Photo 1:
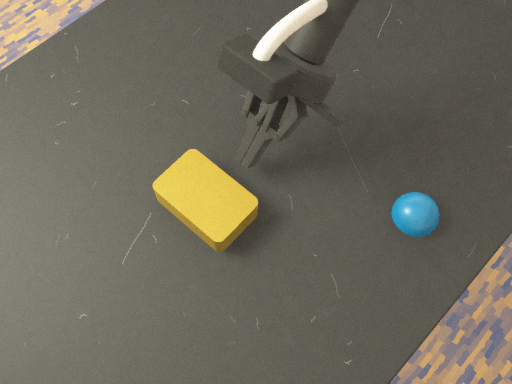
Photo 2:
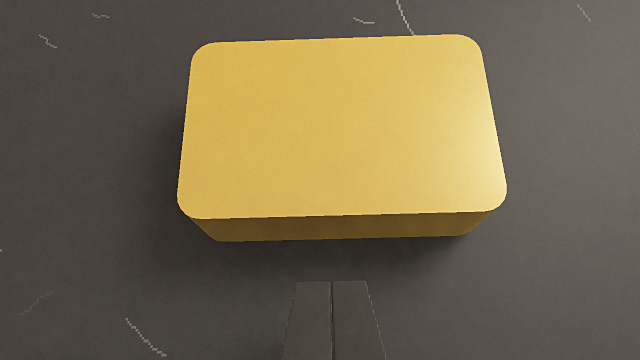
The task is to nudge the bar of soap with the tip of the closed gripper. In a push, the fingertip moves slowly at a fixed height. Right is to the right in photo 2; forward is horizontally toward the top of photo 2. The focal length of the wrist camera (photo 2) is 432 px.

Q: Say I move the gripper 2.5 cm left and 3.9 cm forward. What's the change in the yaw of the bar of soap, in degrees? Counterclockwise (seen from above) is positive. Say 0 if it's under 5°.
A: -22

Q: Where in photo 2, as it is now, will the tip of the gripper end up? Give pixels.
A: [245, 172]

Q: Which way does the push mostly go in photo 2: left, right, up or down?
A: up

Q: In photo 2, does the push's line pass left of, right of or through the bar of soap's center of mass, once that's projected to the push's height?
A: Left of it

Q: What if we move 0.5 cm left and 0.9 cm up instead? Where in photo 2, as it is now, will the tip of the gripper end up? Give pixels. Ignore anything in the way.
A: [311, 306]
